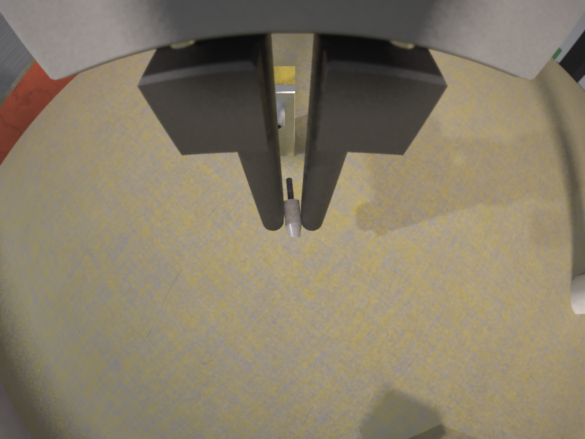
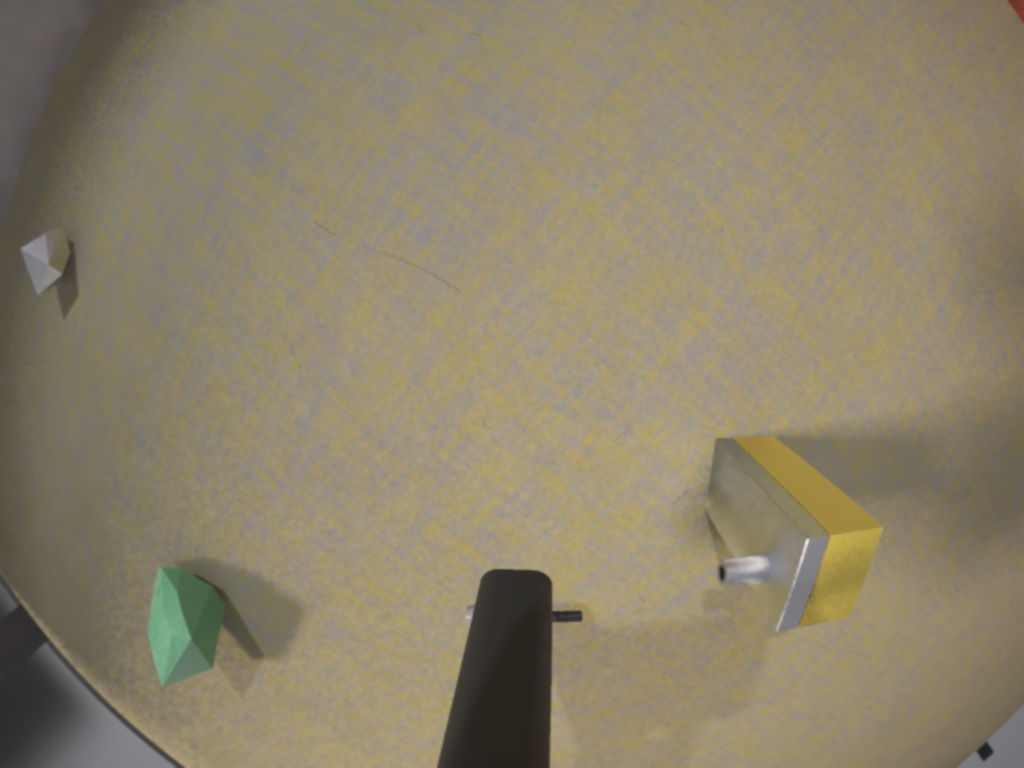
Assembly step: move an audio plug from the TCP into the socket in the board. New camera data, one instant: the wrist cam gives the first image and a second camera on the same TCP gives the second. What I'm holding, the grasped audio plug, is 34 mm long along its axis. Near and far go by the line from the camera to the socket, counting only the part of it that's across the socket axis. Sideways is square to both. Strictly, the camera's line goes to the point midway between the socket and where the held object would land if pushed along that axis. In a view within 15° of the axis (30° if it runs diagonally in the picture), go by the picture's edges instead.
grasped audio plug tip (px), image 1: [288, 178]
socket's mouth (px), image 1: [278, 126]
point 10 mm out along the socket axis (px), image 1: [277, 138]
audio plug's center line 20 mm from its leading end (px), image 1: [292, 212]
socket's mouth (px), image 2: [721, 573]
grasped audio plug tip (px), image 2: [582, 616]
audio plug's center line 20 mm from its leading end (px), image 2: [514, 616]
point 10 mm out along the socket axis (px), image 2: [692, 575]
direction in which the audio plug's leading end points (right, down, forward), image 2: [0.98, -0.07, -0.17]
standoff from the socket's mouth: 44 mm
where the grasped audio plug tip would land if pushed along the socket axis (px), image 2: [724, 607]
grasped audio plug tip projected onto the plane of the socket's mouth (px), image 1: [289, 119]
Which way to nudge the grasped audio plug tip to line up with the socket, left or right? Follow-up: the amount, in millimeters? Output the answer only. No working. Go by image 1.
7 mm left
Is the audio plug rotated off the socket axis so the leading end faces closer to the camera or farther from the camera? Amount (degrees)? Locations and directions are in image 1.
4 degrees closer
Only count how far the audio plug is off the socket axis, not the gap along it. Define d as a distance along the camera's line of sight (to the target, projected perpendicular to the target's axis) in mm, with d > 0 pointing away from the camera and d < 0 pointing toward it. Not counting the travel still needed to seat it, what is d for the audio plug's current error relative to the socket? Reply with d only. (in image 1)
-8
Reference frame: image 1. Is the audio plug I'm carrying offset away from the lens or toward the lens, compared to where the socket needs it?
It's offset toward the lens.
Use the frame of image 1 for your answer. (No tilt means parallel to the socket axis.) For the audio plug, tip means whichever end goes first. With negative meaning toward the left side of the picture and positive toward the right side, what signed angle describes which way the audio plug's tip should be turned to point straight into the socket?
+6°
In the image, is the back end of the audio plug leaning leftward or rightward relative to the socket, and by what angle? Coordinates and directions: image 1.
Rightward, 6°
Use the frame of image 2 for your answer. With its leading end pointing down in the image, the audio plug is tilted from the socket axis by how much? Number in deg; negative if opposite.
-2
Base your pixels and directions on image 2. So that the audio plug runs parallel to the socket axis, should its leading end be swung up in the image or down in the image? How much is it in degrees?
2 degrees down
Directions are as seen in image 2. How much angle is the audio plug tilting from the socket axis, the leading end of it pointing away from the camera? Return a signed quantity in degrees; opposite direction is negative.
-6
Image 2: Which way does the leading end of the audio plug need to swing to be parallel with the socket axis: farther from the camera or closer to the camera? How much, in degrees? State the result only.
6 degrees farther
